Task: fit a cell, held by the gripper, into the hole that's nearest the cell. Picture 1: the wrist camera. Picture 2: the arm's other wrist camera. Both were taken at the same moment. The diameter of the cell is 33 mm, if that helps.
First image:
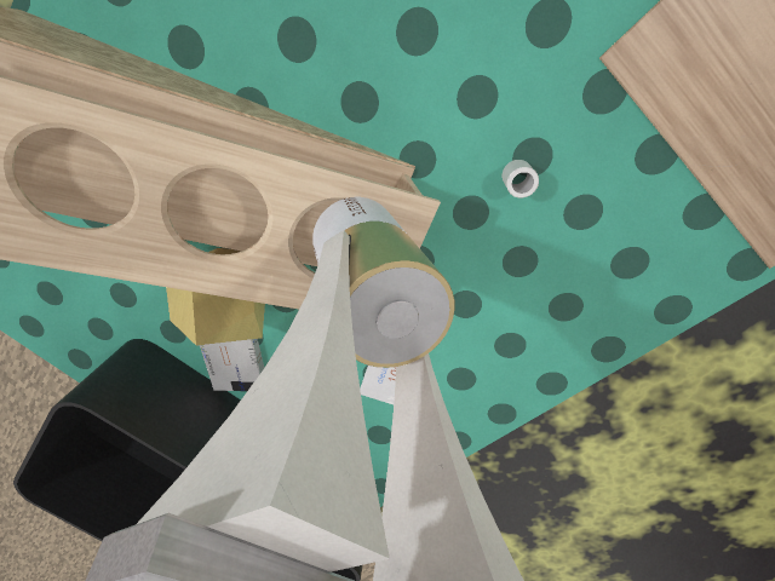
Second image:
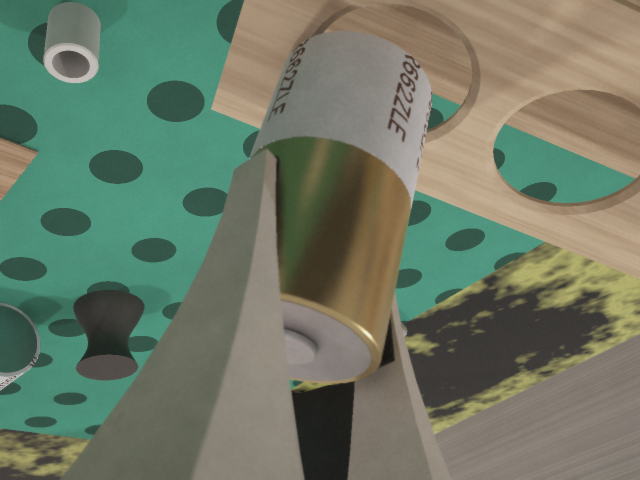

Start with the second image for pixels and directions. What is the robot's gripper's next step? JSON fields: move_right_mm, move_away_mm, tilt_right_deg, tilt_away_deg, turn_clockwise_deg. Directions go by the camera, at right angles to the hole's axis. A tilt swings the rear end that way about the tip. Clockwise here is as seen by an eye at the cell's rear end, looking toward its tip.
{"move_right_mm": 6.5, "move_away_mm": -3.3, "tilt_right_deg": 2, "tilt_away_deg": -7, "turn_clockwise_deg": 0}
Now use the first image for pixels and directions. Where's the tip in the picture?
(354, 238)
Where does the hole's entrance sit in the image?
(337, 242)
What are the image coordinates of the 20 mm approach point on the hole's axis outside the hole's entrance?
(343, 269)
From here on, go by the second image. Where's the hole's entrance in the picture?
(389, 79)
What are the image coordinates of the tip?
(356, 91)
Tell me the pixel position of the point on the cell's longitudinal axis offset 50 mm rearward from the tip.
(300, 287)
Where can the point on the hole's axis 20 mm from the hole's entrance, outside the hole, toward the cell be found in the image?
(377, 141)
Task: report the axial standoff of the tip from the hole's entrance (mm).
2 mm
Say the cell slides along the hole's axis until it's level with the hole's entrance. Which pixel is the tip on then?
(357, 86)
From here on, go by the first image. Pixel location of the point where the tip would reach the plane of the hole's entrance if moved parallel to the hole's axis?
(354, 235)
